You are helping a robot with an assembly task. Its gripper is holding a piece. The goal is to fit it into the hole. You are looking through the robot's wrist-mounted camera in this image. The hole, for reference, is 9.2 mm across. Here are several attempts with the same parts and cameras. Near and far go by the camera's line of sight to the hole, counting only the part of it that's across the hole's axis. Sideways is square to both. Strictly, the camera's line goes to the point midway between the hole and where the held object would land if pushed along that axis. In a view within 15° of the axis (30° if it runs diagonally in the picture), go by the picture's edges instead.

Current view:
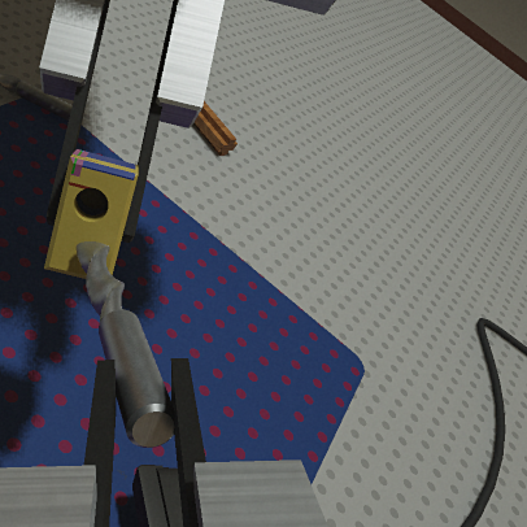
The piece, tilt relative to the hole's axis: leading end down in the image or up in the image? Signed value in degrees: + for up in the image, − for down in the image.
9.3

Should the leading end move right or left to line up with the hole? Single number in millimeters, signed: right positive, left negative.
-0.2

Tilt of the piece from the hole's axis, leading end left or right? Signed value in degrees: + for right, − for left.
-10.8

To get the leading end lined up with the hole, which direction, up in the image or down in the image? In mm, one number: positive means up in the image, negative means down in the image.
11.5
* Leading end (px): (92, 248)

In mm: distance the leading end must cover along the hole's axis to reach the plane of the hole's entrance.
Unclear when looking along the axis: about 0 to 9 mm. A side view would settle it.

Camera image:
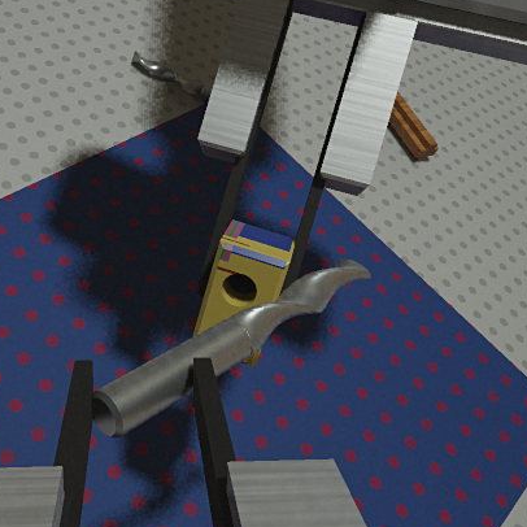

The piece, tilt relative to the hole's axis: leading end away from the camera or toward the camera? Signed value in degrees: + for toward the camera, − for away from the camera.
11.4

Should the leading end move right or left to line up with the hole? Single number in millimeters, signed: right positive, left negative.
-26.4

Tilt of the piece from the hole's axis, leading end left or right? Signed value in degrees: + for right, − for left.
30.7

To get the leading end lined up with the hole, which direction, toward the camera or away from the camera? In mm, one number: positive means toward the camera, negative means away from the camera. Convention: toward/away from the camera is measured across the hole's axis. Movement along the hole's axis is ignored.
-13.1
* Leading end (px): (354, 269)
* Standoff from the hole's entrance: 2.4 mm

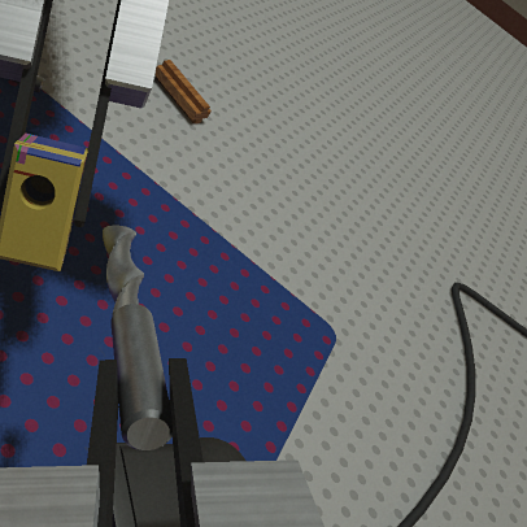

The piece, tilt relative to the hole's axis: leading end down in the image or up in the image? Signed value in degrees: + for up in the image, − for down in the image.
9.8

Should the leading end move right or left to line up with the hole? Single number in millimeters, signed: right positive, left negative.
-21.1

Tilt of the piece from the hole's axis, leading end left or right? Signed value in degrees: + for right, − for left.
-4.0

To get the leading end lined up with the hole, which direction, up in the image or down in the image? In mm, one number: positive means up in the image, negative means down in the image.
10.9
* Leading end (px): (119, 232)

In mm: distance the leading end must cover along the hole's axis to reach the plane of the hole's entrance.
Unclear when looking along the axis: about 0 to 9 mm. A side view would settle it.

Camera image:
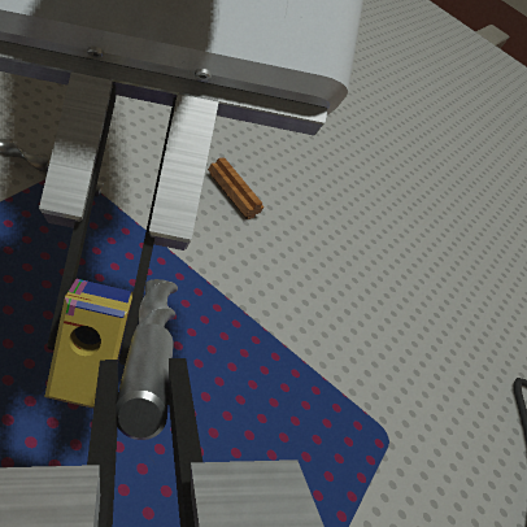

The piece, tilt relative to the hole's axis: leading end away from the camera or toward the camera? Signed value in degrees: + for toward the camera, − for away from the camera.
0.0

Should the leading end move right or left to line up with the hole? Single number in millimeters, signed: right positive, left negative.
-15.8

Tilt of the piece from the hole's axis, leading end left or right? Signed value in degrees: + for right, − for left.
0.0

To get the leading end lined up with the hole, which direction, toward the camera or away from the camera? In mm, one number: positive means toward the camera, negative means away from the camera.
-23.1
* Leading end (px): (161, 286)
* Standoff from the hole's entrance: 2.9 mm

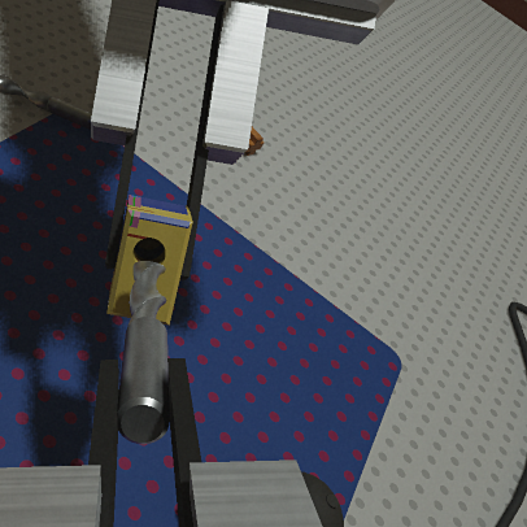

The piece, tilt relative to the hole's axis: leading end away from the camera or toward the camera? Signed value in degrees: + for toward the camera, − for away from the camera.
1.5

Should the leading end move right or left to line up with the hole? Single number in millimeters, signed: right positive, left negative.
0.1

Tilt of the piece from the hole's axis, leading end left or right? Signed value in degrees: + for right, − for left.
1.3

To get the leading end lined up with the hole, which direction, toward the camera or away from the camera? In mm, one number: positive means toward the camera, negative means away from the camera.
2.4
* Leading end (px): (149, 268)
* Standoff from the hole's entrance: 5.8 mm

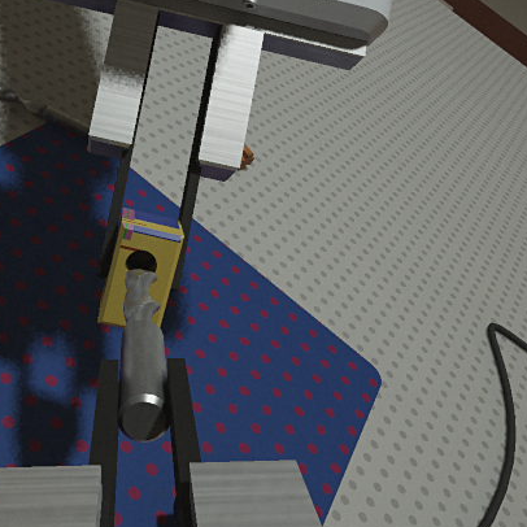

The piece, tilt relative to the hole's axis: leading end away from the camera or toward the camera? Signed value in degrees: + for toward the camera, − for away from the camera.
0.0

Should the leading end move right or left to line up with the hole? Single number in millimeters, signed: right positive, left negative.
0.0

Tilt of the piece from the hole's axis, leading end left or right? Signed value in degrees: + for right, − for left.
0.0

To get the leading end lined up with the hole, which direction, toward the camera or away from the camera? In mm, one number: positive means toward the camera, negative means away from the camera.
0.0
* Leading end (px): (141, 276)
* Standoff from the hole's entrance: 10.6 mm

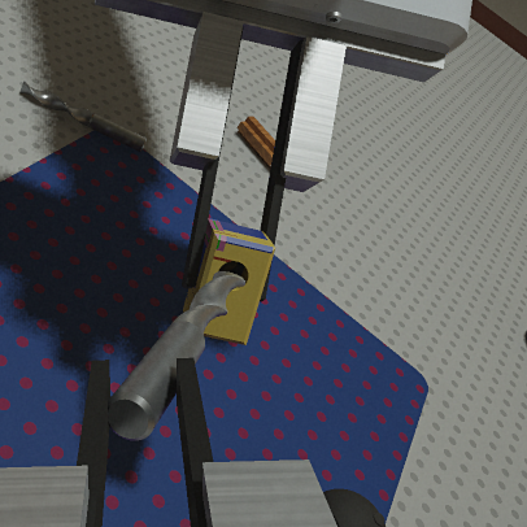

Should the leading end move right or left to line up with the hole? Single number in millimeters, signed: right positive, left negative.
1.2

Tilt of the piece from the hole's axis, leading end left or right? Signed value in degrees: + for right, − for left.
18.2

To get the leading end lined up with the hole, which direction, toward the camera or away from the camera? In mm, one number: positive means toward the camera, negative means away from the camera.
-4.9
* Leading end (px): (229, 279)
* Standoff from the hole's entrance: 15.5 mm

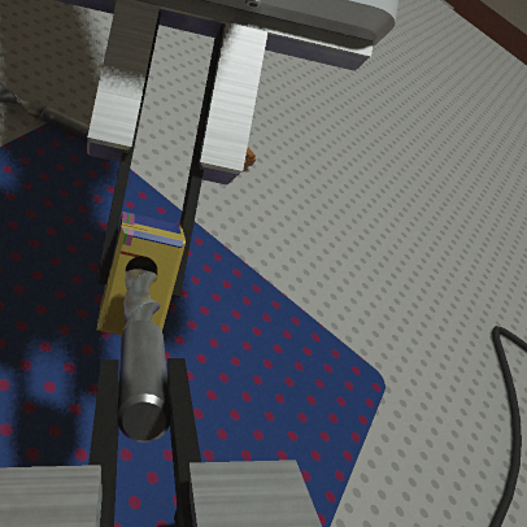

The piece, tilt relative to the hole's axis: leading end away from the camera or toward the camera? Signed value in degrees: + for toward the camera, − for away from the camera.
0.0

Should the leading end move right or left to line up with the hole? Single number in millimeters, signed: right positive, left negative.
0.1

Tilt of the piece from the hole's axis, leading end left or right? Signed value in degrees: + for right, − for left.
0.0

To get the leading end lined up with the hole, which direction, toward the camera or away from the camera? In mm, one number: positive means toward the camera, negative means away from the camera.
0.0
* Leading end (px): (141, 276)
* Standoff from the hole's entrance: 4.7 mm
